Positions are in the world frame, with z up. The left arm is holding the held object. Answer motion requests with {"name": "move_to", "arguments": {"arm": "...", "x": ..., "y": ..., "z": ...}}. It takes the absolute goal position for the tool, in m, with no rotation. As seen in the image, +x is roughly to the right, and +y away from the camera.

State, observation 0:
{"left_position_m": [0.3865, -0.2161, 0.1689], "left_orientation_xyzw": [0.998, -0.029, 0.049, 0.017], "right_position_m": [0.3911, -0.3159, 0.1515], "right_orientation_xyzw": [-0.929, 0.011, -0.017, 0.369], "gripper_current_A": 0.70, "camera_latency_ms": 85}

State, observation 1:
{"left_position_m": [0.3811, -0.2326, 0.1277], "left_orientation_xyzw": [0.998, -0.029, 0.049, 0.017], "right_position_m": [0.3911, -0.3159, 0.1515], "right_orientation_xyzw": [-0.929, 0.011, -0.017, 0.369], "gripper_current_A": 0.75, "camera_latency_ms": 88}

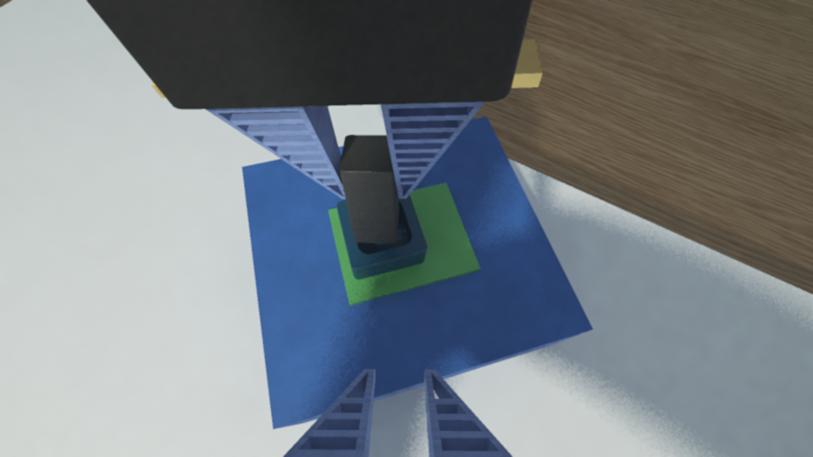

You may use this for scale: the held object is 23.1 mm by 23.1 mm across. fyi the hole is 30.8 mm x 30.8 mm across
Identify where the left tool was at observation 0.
[0.3865, -0.2161, 0.1689]
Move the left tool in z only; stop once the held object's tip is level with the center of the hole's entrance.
{"name": "move_to", "arguments": {"arm": "left", "x": 0.3811, "y": -0.2326, "z": 0.1213}}
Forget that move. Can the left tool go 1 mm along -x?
{"name": "move_to", "arguments": {"arm": "left", "x": 0.3801, "y": -0.2326, "z": 0.1277}}
